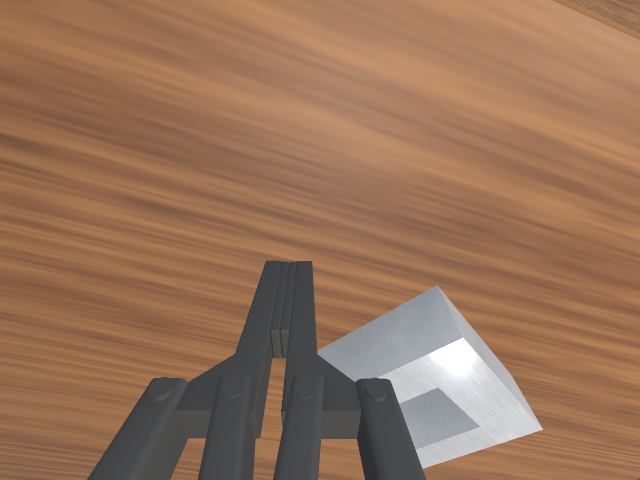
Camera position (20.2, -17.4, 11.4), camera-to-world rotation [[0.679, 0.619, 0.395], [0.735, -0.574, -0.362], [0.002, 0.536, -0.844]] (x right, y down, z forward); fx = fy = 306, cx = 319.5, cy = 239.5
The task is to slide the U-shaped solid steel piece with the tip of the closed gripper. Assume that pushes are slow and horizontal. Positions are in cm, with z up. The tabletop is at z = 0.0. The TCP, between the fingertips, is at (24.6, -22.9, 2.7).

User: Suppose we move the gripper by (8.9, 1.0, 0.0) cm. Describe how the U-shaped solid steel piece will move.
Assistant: It slides, and turns clockwise by about 15° (seen from above).
